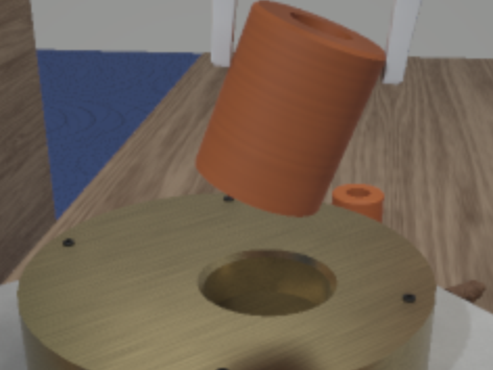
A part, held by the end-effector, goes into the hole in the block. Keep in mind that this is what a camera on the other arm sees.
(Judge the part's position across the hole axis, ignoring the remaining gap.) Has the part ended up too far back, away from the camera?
No
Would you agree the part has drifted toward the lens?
Yes
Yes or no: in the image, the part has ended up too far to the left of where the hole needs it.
Yes
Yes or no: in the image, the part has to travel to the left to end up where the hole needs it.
No
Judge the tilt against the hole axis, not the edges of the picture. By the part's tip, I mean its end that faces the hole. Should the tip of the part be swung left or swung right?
It should be swung right.
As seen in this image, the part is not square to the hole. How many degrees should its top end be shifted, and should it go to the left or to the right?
21 degrees, to the left
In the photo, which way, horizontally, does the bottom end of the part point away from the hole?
Left
